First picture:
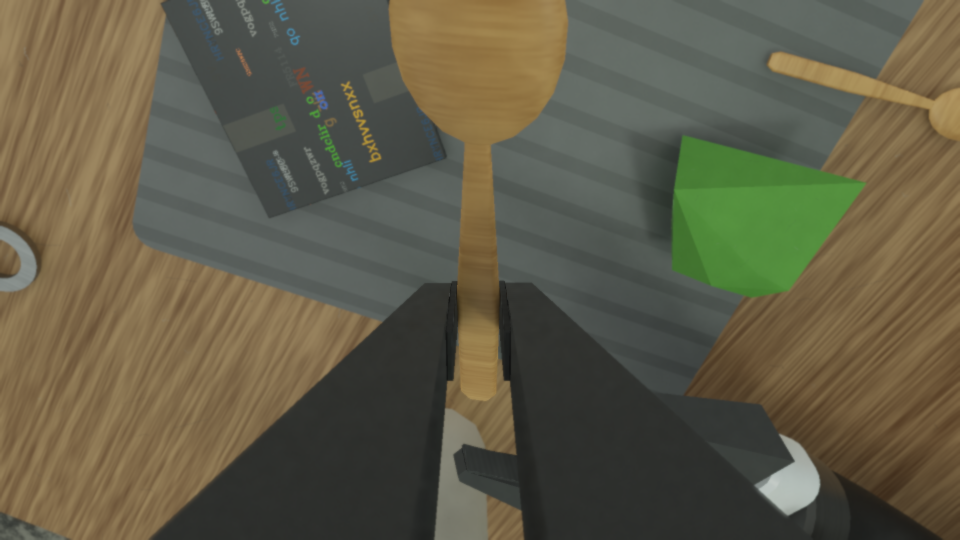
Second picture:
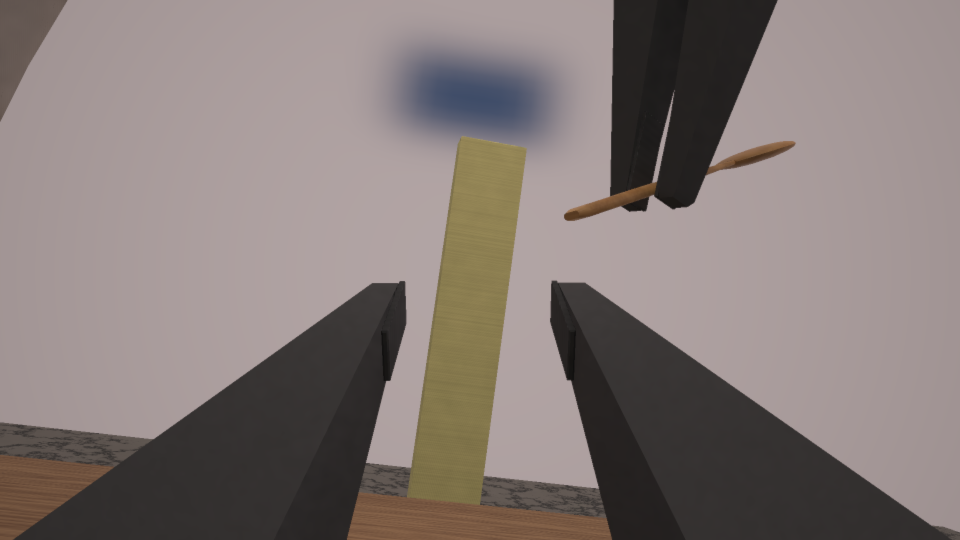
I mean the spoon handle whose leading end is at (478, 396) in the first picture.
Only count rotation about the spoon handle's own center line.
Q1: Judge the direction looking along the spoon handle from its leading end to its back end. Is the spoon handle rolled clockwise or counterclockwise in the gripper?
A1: Counterclockwise
